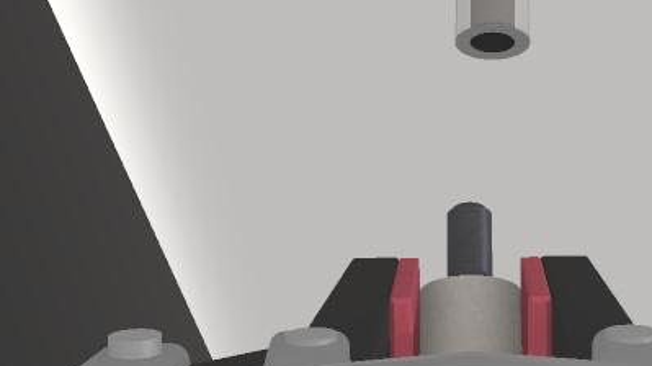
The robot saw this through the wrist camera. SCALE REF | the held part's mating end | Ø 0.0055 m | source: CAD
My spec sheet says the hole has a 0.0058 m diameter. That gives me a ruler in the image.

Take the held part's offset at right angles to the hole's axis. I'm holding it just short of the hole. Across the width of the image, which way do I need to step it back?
To the right.

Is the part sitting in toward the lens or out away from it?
in

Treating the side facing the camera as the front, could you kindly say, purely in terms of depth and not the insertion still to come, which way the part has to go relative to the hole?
Toward the back

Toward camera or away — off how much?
1.2 mm toward the camera.
